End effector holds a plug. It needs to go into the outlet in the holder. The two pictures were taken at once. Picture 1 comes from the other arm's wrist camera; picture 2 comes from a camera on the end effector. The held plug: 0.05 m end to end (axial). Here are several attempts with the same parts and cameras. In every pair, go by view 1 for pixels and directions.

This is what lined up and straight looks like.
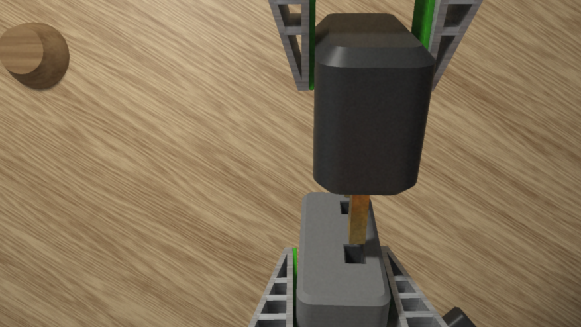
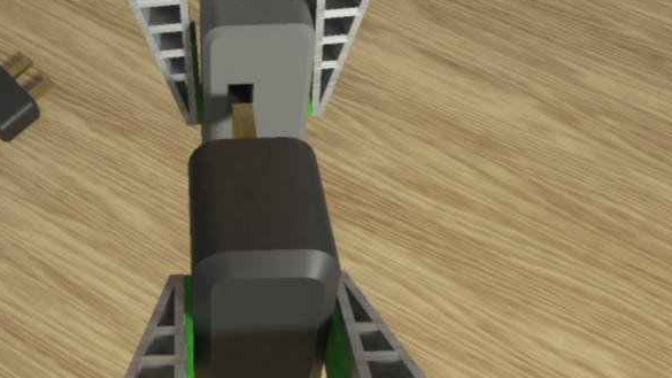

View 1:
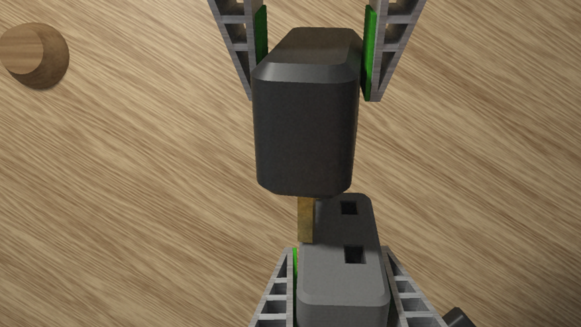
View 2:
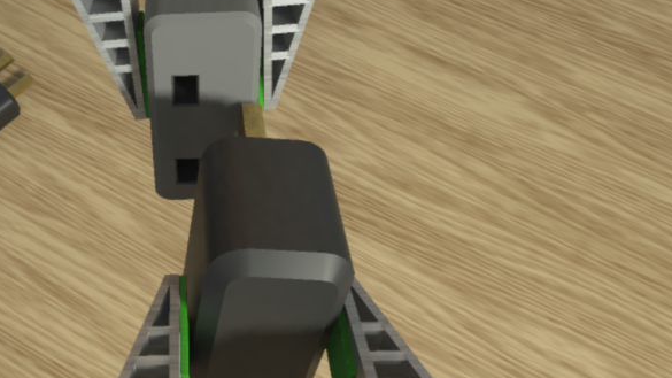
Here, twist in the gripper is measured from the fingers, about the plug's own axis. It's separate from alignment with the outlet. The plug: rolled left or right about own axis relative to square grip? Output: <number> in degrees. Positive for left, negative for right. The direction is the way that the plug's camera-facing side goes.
7
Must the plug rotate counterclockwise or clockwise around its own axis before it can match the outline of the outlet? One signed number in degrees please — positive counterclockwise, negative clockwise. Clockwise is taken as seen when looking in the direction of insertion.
7
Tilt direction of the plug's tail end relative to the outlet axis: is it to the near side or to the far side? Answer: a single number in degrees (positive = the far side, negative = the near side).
0
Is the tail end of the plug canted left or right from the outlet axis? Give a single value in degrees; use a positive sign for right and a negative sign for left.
0
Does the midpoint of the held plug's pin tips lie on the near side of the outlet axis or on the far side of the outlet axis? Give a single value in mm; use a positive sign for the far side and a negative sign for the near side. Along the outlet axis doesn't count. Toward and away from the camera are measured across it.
5.2
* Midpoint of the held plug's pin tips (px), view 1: (311, 214)

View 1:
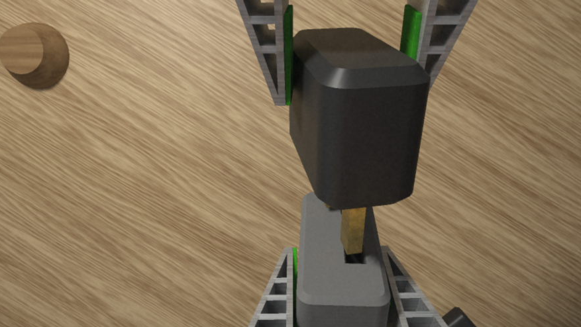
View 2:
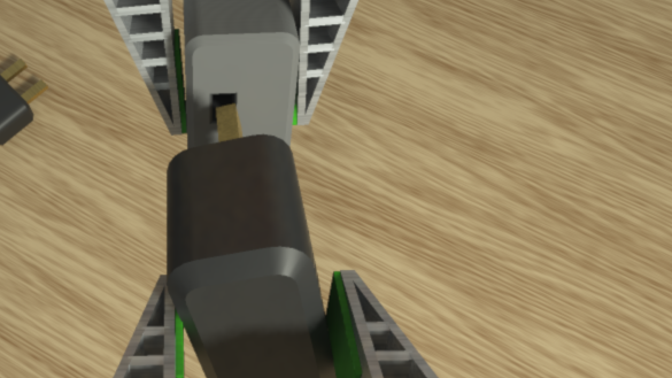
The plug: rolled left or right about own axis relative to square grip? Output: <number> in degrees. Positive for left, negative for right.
-13
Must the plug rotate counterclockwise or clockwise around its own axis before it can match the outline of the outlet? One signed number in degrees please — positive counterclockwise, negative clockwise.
-13
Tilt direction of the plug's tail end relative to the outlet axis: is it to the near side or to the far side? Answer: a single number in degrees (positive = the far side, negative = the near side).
0
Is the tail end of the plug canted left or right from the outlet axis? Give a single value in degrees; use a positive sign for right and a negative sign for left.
0
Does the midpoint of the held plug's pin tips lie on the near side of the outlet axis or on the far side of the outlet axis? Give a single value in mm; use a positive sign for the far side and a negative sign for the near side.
0.2
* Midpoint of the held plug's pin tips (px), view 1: (339, 223)

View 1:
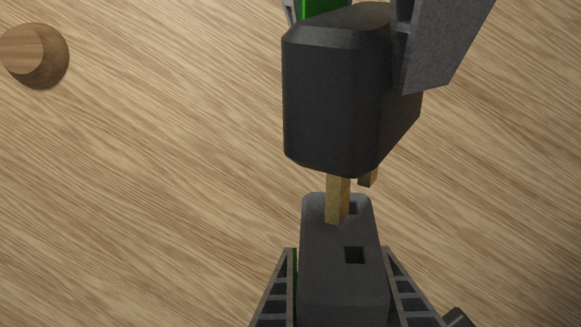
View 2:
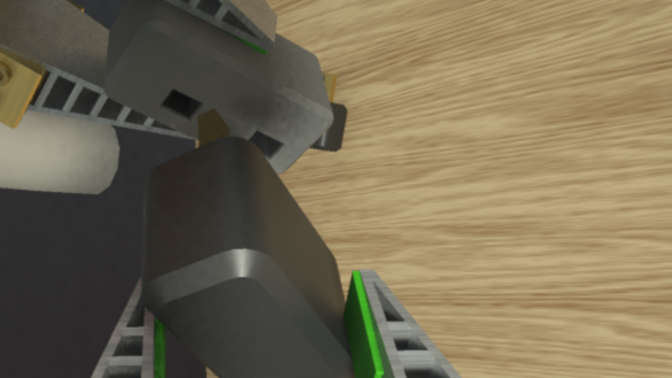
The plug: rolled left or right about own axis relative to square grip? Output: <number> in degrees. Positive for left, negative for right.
-29
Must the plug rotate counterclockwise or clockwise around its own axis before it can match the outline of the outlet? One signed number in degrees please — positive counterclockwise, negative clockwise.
27
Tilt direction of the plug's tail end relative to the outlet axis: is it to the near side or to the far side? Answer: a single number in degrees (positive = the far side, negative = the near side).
0
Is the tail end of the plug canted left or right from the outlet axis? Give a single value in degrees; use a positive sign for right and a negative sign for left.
0
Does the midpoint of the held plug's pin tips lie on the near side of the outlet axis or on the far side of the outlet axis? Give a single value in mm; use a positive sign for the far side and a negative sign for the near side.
3.3
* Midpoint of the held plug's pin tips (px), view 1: (352, 200)
